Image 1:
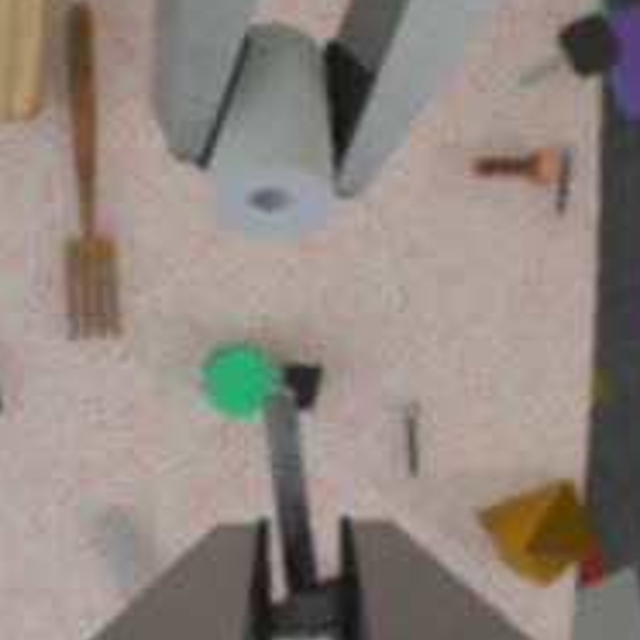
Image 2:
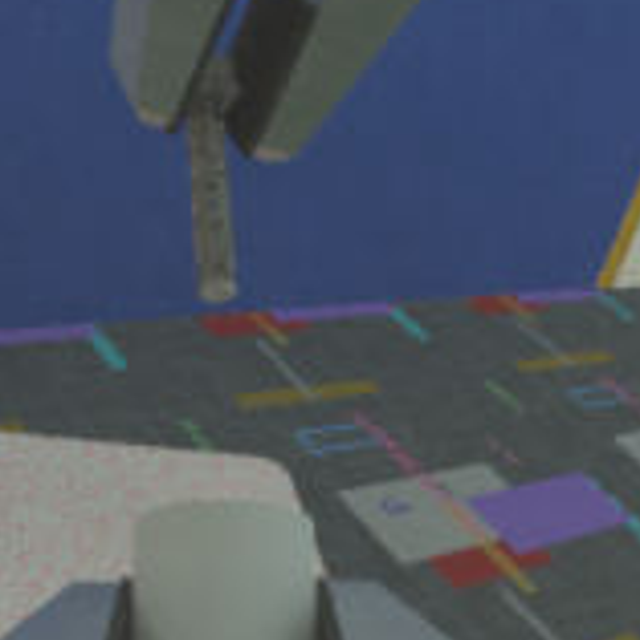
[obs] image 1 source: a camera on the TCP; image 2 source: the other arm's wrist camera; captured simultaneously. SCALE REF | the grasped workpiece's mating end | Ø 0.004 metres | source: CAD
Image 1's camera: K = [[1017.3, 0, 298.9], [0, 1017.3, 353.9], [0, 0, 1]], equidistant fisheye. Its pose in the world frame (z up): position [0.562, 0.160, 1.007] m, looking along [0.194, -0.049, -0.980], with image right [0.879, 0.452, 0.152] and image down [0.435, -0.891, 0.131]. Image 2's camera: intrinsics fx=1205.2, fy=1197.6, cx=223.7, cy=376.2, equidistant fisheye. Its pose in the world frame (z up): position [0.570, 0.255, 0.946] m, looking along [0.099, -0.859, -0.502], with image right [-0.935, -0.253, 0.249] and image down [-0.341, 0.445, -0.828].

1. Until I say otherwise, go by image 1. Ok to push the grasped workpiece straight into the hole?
Not yet. Tilt the grasped workpiece's back end 4 deg left, pivoting on its leading end. Shift the grasped workpiece 0.2 cm towards the camera. Then push it straight in.
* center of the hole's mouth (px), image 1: (271, 205)
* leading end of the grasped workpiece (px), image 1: (278, 393)
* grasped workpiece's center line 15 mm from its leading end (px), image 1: (293, 519)
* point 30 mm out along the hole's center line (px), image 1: (281, 430)
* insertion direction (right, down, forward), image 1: [-0.05, -0.90, 0.43]
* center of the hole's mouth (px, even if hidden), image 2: (224, 527)
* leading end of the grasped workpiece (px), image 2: (217, 293)
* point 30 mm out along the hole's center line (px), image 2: (224, 239)
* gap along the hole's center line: 2.5 cm
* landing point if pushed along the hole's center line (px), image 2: (217, 532)
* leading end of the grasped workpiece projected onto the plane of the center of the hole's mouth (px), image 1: (270, 213)
